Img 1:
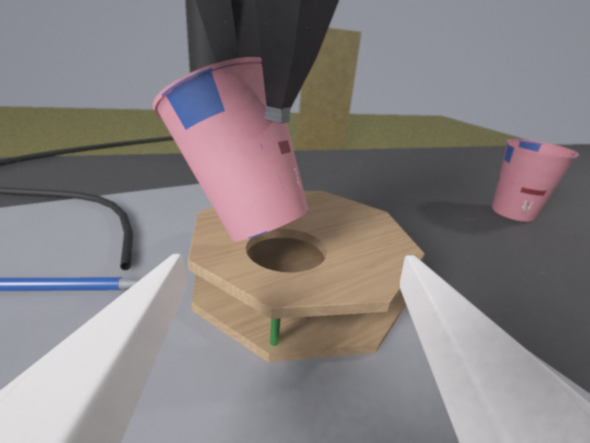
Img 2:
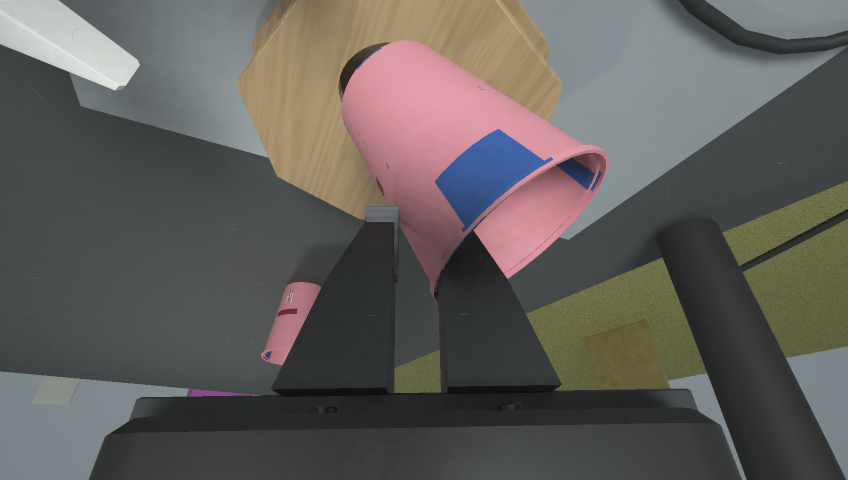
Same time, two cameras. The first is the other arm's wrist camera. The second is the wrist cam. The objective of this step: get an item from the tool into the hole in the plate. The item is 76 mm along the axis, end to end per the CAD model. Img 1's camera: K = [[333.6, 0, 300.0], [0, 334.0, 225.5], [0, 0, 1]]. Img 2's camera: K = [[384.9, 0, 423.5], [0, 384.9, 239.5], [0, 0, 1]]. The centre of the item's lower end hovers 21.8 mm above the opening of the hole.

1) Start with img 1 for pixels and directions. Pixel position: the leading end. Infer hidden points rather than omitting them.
[270, 225]
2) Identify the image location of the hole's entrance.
[286, 248]
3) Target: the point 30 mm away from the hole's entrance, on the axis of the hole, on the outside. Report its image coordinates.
[290, 203]
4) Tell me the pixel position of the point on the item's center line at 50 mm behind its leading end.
[235, 137]
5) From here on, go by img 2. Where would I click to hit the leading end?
[393, 97]
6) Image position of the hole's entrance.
[394, 95]
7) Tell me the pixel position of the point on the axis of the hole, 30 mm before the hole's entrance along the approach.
[392, 142]
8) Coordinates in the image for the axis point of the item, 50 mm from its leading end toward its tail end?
[471, 181]
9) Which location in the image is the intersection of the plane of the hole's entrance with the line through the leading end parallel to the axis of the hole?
[394, 63]
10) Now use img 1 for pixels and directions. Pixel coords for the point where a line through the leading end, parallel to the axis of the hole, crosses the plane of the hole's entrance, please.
[269, 258]
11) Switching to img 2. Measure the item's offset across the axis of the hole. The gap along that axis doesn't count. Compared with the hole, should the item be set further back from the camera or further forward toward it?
Further back
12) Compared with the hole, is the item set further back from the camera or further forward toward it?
Further forward
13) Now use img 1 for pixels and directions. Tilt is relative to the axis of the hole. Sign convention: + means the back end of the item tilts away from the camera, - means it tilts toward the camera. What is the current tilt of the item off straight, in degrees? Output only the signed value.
+21
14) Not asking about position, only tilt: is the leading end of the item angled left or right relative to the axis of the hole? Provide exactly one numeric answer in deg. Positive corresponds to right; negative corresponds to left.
+25
